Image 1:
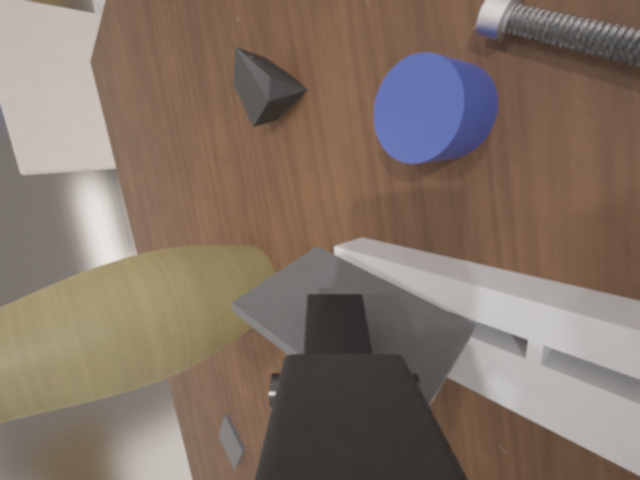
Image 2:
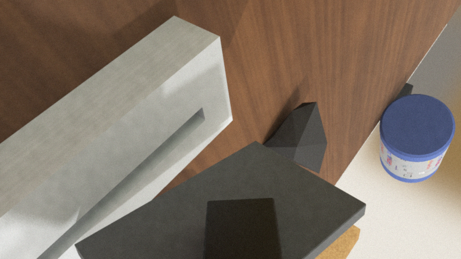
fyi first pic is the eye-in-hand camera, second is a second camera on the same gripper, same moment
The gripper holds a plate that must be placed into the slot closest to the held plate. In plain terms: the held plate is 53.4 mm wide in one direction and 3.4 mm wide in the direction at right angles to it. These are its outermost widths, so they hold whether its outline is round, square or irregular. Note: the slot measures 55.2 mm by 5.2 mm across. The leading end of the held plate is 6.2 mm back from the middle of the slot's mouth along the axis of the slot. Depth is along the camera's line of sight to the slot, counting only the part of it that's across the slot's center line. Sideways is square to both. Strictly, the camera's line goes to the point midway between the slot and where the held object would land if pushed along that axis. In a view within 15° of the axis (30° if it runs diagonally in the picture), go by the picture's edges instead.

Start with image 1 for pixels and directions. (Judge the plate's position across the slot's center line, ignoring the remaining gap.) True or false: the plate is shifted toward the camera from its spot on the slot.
False

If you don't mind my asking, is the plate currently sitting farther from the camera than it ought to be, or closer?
farther

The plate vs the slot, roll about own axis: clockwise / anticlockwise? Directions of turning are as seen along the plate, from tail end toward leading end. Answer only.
clockwise

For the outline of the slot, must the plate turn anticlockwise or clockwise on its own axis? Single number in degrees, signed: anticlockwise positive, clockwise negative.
+14.4

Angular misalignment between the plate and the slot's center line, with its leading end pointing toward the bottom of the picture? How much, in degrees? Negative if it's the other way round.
-12.8

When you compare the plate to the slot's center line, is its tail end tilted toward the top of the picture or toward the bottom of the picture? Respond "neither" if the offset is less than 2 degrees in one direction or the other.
down
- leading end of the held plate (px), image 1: (384, 283)
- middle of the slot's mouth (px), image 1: (423, 310)
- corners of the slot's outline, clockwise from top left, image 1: (354, 277), (528, 339), (525, 358), (354, 291)
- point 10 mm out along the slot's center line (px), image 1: (403, 322)
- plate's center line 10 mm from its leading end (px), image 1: (365, 301)
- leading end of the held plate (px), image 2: (178, 190)
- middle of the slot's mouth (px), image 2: (124, 187)
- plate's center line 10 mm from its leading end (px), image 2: (202, 210)
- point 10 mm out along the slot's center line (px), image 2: (153, 211)
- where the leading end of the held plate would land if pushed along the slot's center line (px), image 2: (161, 177)
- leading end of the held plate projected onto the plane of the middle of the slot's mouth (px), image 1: (397, 277)

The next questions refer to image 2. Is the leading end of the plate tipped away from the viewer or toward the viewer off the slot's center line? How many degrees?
away, 12.8 degrees

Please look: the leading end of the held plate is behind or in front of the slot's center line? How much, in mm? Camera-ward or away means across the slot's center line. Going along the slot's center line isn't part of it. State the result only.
behind, 9.7 mm

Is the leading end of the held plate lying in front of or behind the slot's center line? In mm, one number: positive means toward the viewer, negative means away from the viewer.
-9.7
